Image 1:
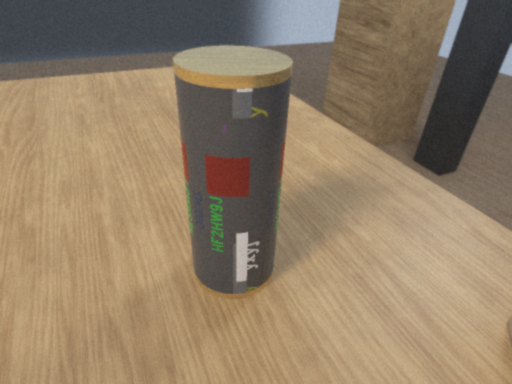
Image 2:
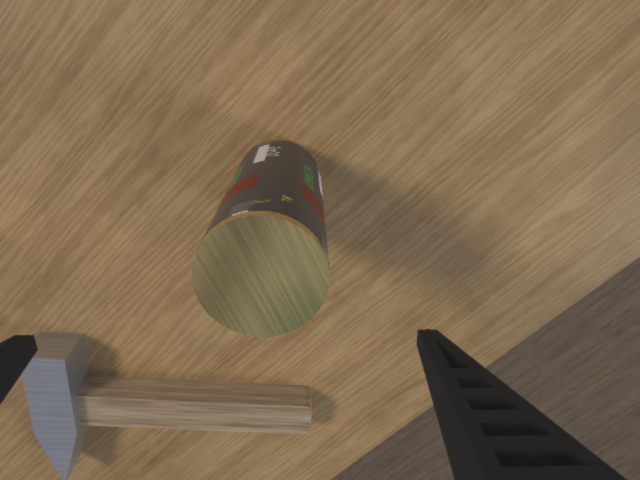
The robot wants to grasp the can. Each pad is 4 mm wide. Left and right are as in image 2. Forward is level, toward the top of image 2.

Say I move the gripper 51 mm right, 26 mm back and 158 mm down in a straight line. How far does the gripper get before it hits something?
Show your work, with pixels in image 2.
Path of the gripper's tip: [228, 339] to [362, 212]
Height above the table: 198 mm to 39 mm
After 76 mm, a finger hits the can at [191, 274].
Answer: About 76 mm
